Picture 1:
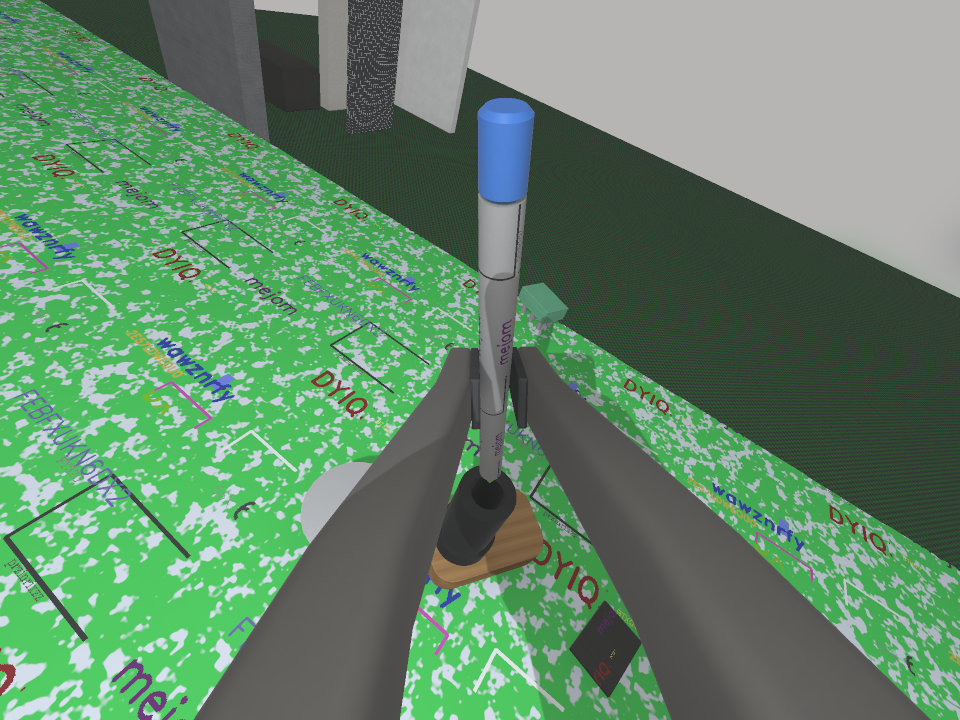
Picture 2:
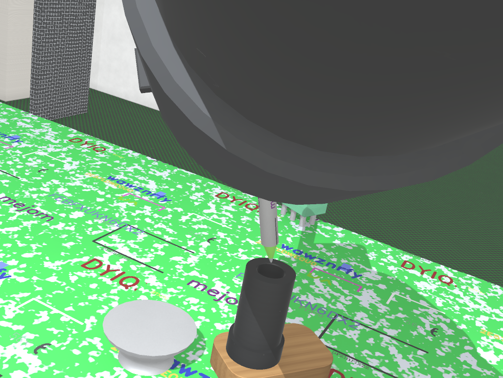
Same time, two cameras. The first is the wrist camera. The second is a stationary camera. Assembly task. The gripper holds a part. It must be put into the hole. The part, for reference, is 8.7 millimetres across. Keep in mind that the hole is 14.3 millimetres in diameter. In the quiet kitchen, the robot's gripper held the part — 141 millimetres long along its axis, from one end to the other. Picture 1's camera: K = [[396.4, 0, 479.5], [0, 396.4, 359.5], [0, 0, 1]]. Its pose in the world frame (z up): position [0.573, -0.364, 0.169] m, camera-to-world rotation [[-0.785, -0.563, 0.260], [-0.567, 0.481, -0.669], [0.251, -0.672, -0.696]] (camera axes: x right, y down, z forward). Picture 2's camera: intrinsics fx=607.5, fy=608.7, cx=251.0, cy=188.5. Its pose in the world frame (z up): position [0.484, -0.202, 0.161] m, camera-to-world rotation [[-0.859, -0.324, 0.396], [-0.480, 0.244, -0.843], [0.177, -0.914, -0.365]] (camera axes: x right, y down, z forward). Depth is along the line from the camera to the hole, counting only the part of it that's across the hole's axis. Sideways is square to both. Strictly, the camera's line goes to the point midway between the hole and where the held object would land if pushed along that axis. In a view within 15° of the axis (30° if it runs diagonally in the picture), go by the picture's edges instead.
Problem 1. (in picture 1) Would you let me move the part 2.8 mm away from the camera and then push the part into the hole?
Not yet. That move goes the wrong way. Swing the part's back end 11° right and 11° away from the camera, pivoting on its lower end. Shift the part 2.8 mm towards the camera. Then push it straight in.
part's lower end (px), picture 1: (489, 482)
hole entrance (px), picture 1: (488, 492)
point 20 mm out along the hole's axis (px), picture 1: (501, 469)
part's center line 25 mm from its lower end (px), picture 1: (491, 455)
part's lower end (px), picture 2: (271, 262)
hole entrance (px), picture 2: (271, 270)
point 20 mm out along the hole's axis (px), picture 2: (278, 234)
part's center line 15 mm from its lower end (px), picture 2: (269, 236)
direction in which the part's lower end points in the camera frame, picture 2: [0.07, 0.88, 0.46]
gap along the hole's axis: 3.0 mm
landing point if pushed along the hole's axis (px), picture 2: (270, 267)
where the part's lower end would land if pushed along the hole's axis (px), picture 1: (488, 485)
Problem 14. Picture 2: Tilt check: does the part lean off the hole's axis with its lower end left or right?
right
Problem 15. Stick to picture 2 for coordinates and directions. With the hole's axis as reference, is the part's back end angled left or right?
left
